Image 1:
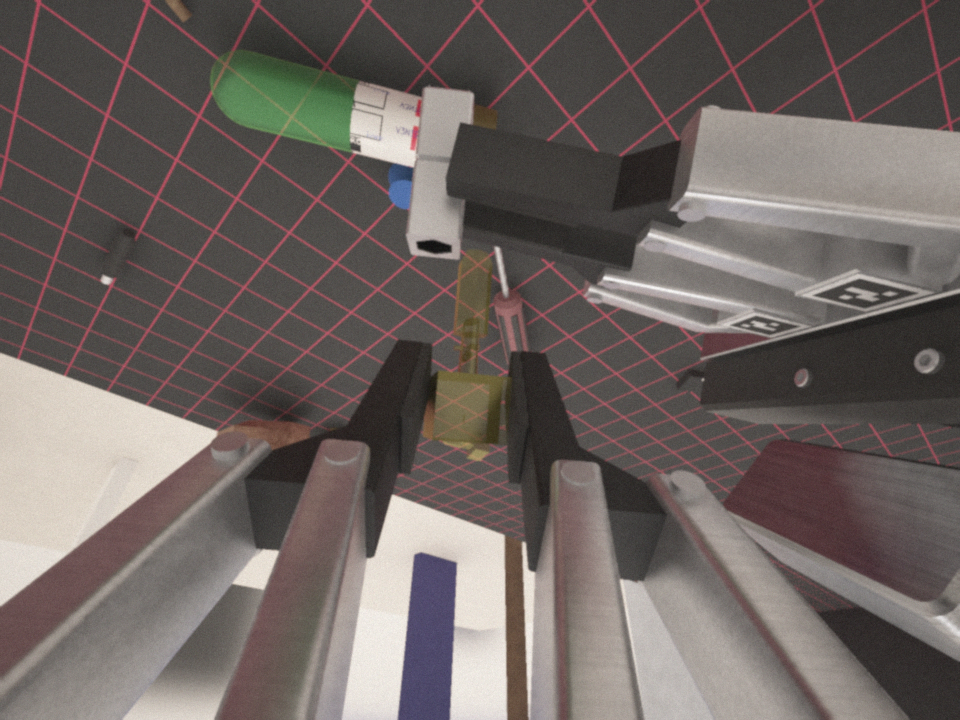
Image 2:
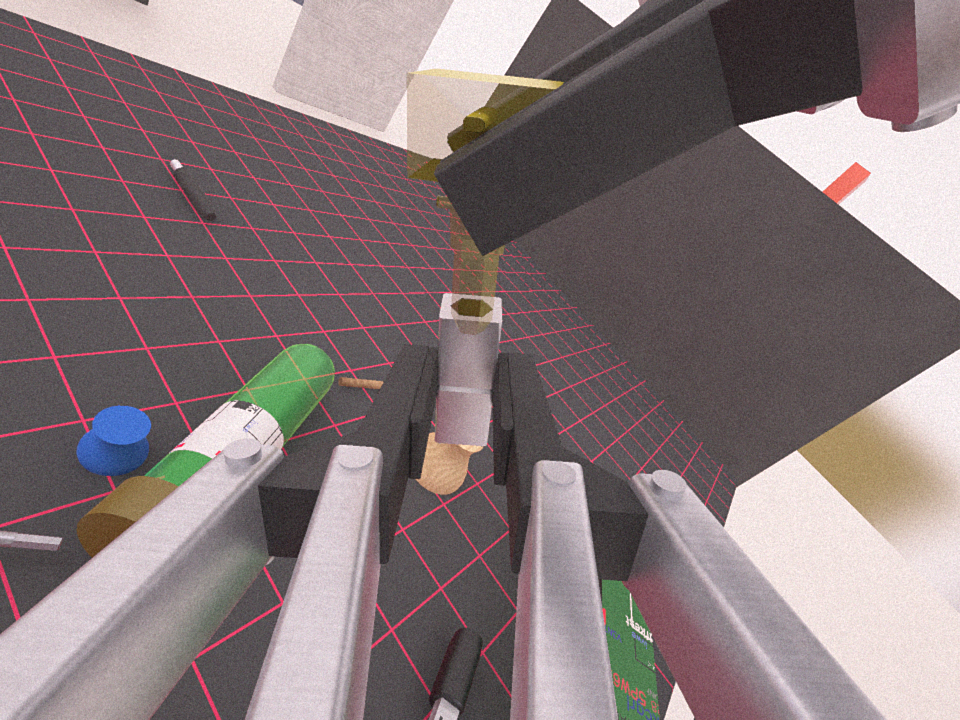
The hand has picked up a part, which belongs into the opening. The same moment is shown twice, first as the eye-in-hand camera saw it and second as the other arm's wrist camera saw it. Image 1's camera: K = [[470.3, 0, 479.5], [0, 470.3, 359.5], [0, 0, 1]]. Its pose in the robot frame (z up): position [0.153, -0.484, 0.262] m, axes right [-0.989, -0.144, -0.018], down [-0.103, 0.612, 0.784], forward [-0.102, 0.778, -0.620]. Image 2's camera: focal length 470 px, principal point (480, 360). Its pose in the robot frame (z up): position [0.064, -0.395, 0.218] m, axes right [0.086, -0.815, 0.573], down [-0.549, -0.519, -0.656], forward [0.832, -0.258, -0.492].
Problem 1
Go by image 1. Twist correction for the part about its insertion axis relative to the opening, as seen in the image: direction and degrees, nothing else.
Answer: counterclockwise 9°
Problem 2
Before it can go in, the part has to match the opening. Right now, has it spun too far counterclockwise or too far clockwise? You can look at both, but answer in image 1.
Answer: clockwise
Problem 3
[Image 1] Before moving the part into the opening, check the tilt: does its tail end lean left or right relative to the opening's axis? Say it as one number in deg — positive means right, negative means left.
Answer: 1
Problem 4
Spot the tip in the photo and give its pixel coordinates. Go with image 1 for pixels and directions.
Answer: (476, 253)
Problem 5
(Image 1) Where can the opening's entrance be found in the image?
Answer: (434, 247)
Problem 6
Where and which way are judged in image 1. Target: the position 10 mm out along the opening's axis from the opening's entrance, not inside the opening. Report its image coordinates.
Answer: (429, 289)
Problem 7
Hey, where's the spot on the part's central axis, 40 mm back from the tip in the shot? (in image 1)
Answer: (463, 427)
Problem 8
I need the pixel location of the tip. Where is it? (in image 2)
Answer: (470, 328)
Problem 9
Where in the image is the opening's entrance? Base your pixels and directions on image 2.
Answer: (471, 307)
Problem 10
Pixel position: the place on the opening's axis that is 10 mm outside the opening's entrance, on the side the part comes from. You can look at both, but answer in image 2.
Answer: (475, 263)
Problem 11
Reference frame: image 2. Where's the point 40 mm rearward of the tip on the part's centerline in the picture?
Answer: (489, 99)
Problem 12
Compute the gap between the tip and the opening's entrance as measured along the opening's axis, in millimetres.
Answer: 0 mm
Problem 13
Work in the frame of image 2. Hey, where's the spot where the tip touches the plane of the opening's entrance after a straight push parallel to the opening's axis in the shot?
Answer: (470, 330)
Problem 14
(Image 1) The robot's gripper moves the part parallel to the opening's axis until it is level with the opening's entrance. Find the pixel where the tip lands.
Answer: (476, 251)
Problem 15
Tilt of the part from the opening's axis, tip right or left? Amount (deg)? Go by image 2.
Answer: 0 degrees
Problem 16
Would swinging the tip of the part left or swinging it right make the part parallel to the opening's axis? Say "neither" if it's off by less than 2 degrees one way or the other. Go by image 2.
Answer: neither
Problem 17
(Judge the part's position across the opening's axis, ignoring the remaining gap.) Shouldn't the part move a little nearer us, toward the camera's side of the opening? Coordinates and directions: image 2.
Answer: No
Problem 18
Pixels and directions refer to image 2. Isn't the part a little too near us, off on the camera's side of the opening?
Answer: Yes
